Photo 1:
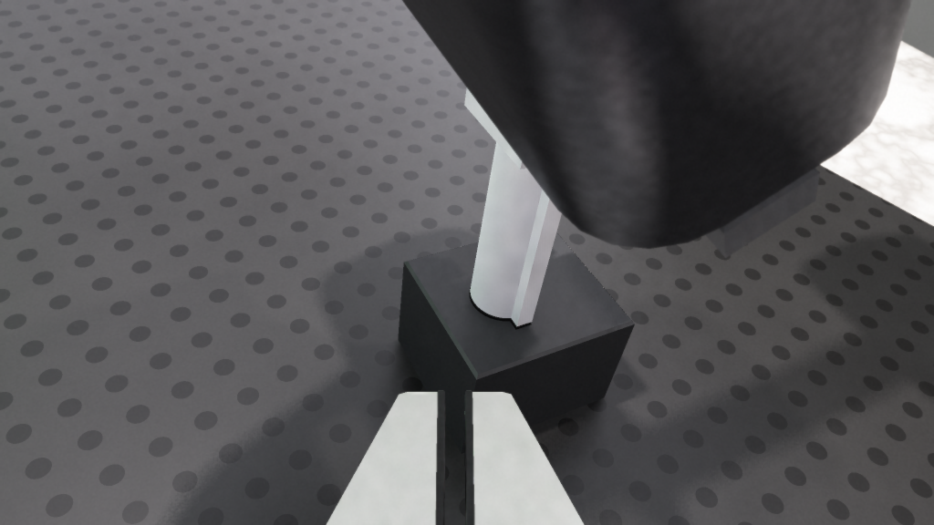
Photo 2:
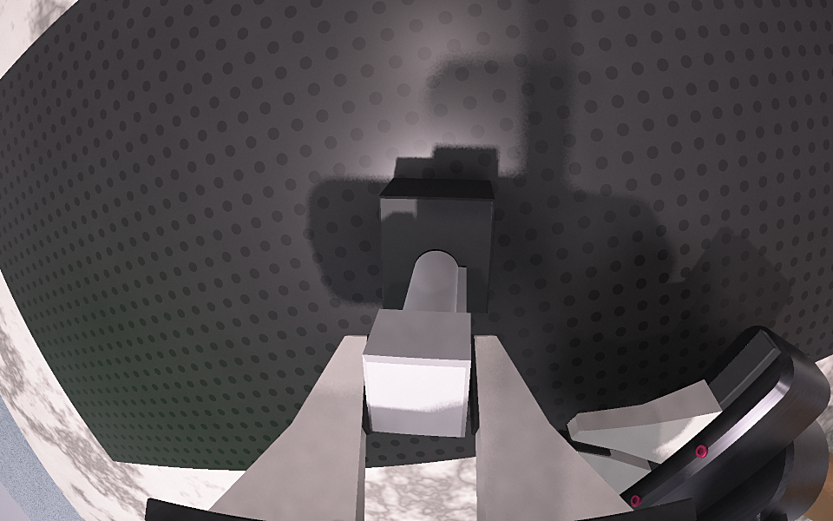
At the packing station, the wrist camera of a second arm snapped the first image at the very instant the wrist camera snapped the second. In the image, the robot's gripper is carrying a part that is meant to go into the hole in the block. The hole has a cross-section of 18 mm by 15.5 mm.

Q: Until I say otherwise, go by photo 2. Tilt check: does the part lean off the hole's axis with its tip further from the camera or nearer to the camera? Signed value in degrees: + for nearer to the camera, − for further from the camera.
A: -0.1
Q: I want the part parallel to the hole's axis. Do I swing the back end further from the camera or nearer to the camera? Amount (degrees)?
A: further, 0.1°
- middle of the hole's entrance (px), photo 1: (501, 296)
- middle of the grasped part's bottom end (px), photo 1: (502, 295)
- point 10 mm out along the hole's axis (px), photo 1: (508, 265)
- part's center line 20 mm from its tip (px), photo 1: (516, 232)
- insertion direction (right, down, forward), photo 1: [-0.10, 0.72, 0.69]
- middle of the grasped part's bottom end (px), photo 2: (436, 270)
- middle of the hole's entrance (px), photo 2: (436, 270)
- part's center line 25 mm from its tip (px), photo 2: (431, 305)
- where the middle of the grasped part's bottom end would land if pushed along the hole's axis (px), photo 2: (436, 270)
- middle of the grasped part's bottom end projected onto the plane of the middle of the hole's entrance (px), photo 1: (502, 296)
